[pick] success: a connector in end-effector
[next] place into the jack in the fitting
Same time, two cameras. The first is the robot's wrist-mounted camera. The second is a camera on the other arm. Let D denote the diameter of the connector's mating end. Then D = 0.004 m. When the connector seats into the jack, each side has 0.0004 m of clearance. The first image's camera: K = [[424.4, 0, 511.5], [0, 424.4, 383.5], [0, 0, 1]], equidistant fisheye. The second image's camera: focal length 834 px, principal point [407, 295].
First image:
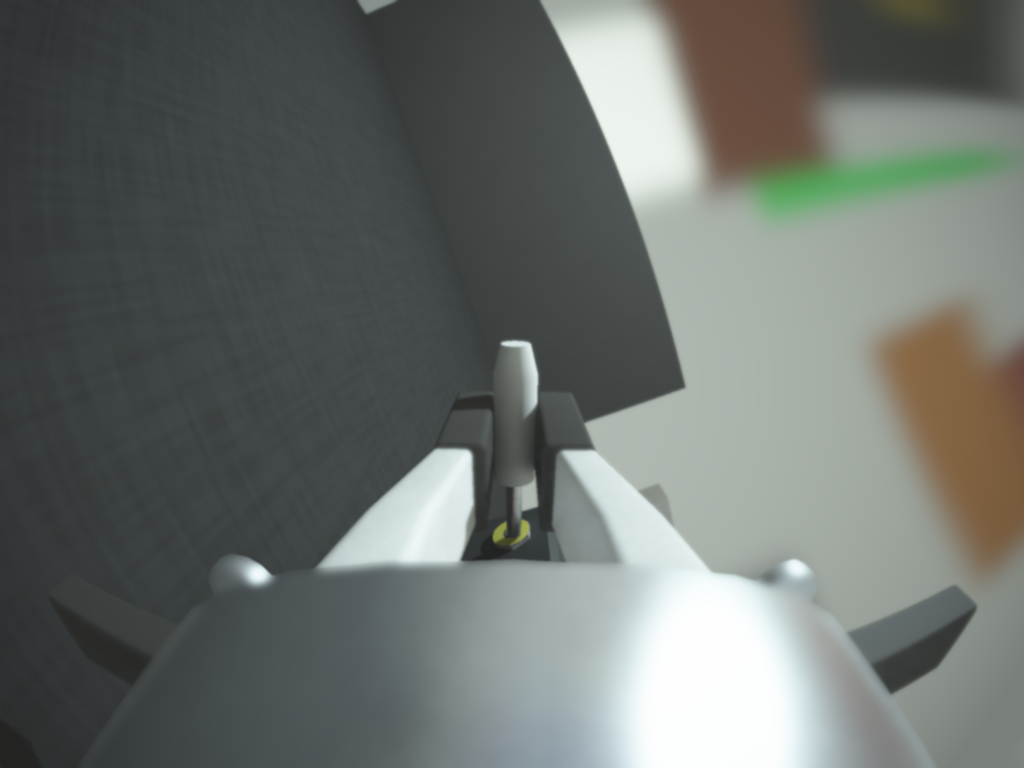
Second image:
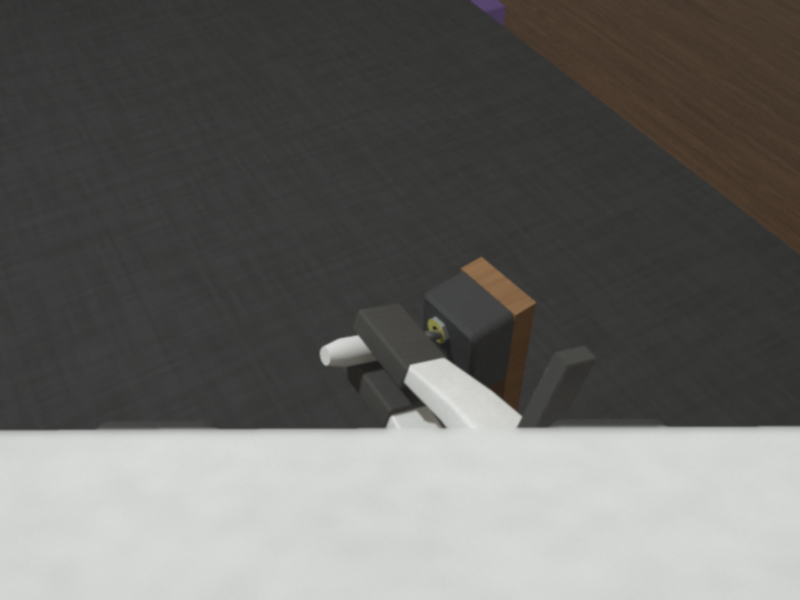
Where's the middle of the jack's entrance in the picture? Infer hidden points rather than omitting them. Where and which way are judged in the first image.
[510, 532]

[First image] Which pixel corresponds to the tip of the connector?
[513, 535]

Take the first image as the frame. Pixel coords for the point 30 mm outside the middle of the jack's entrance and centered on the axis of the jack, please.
[468, 442]

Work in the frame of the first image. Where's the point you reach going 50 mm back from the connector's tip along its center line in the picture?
[515, 348]

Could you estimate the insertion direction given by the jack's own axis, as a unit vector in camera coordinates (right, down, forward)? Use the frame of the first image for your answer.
[0.34, 0.88, 0.34]

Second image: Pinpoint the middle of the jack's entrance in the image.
[436, 331]

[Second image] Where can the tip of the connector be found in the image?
[439, 334]

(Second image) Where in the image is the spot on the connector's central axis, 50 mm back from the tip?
[327, 355]

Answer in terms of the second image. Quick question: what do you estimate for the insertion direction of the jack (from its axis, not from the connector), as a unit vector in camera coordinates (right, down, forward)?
[0.79, -0.44, 0.43]

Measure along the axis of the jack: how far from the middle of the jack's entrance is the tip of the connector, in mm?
1 mm

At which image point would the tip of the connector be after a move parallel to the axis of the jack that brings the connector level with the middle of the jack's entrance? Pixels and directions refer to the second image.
[440, 333]

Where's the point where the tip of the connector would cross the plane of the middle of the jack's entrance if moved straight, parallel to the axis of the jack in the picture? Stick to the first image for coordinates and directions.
[514, 537]

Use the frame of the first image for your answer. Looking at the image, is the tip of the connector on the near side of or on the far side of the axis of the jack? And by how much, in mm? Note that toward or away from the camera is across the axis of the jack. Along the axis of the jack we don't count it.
Near side, 3 mm

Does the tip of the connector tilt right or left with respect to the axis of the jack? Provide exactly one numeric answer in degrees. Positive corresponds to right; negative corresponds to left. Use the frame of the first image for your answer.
-21

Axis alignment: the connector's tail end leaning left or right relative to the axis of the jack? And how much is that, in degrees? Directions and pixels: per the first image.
Right, 21°
